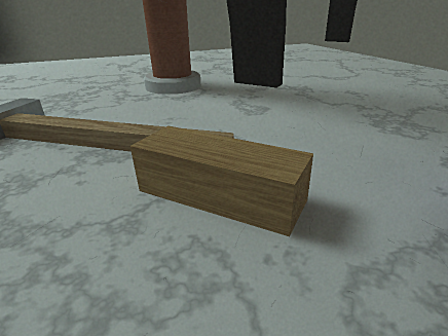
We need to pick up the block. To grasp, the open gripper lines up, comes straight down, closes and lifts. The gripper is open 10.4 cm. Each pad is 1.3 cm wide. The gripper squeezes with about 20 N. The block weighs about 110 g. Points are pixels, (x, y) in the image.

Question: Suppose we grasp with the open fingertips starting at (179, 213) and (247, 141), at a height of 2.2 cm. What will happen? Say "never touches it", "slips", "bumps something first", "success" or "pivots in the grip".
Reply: success
